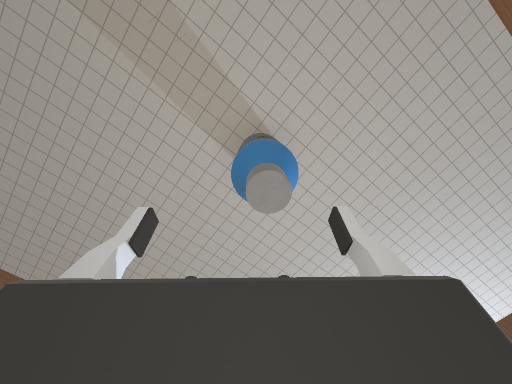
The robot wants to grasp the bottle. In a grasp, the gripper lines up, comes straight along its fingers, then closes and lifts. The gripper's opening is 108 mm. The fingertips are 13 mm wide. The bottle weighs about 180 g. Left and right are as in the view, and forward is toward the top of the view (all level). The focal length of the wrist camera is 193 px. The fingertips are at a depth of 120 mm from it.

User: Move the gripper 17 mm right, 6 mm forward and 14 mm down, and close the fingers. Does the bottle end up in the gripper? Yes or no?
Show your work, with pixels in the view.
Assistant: Open fingertips: (190, 197) and (347, 196)
Their height above the table: 123 mm
Way in: clear.
The fingers overlap it by 15 mm from their tips.
Width at the pads: 27 mm
Once gripped, the pads press on it about 10° from head-on.
Weight: about 180 g
Center of mass: (262, 164)
The pads can hold that.
Answer: Yes

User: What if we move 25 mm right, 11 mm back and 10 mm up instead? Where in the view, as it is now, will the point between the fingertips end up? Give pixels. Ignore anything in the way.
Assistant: (286, 238)

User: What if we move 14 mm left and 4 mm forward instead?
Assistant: (220, 207)

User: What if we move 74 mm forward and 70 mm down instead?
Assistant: (245, 96)

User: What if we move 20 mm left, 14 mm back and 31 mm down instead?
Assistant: (221, 212)

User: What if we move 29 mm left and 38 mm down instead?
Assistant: (209, 192)

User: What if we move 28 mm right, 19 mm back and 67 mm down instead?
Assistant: (275, 200)

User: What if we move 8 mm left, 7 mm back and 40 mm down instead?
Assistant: (236, 199)
